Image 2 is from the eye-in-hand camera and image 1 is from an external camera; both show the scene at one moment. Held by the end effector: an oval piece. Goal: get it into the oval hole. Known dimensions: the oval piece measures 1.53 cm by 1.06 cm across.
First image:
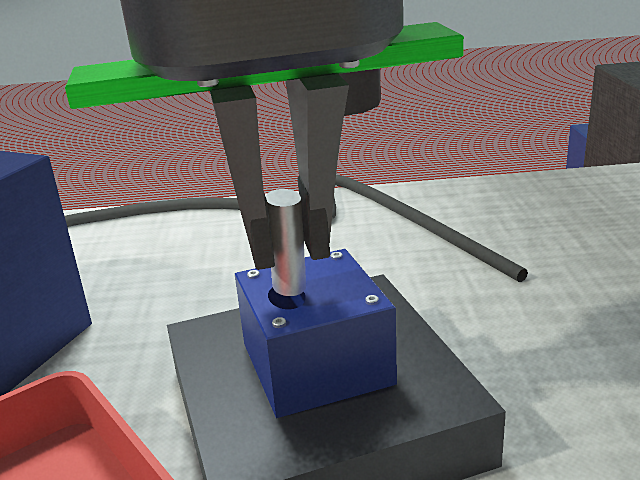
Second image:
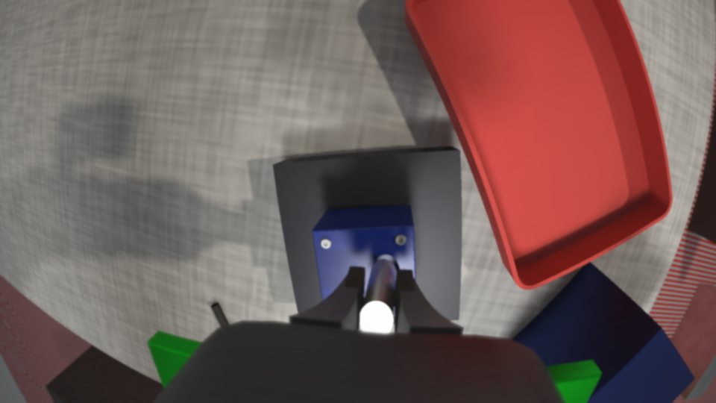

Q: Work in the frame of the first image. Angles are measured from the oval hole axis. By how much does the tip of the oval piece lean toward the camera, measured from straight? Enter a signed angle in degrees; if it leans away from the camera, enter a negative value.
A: 3.0°
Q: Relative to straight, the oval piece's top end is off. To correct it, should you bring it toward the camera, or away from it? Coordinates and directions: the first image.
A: toward
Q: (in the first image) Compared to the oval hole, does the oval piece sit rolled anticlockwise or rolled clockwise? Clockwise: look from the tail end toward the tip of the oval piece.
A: Clockwise
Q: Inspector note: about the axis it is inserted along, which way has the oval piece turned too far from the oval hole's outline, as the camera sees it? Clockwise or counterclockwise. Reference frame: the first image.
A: clockwise
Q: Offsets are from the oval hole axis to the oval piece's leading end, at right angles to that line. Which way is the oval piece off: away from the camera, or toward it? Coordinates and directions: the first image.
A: toward
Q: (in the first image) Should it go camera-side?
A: No.
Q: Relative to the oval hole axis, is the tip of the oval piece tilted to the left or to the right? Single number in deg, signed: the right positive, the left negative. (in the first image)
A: -1.5
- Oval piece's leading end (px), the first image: (289, 284)
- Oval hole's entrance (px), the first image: (286, 296)
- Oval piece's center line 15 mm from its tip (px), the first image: (286, 241)
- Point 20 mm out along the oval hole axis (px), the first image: (281, 240)
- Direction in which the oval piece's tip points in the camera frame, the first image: [0.04, 0.91, 0.40]
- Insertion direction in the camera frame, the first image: [0.06, 0.89, 0.45]
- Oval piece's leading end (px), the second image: (383, 275)
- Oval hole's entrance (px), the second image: (386, 272)
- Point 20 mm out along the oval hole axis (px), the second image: (384, 298)
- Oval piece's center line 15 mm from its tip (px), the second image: (380, 296)
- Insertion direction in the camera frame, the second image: [0.11, -0.25, 0.96]
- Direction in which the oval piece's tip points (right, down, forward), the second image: [0.15, -0.30, 0.94]
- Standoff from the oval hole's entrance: 4.5 mm
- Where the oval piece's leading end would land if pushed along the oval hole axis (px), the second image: (383, 270)
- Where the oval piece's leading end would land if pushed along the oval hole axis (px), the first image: (290, 296)
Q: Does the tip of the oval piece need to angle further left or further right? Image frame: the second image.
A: Further left
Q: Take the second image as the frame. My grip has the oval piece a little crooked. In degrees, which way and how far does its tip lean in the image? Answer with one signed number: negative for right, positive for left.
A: -1.8°
